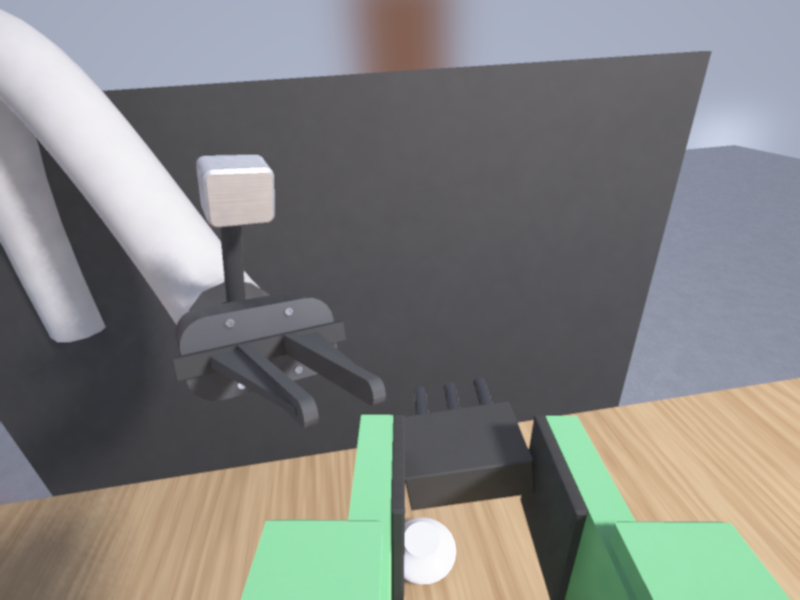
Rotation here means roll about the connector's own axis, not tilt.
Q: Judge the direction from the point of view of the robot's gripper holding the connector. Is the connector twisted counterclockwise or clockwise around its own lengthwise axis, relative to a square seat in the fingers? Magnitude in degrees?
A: counterclockwise, 10°
